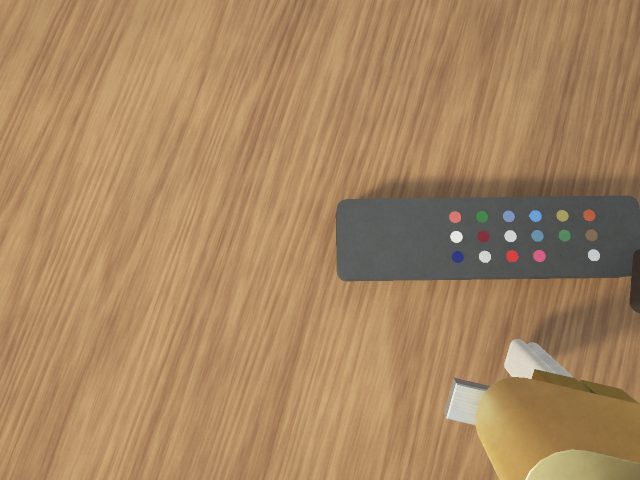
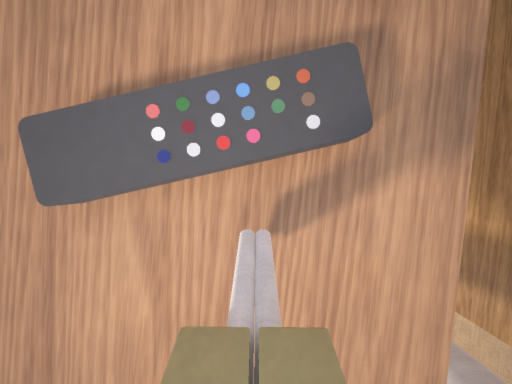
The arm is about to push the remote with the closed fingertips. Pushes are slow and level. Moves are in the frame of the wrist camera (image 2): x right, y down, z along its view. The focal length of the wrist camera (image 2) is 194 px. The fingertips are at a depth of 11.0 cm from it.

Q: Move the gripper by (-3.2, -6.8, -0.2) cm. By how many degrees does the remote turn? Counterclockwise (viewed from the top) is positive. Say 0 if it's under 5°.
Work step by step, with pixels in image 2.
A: The push goes from (255, 244) to (196, 123).
In image 2, it goes mostly up.
The center of mass is at (201, 130).
The push's line passes through the center of mass.
Pushing up, through the center of mass, slides it with almost no turn.
Answer: 0
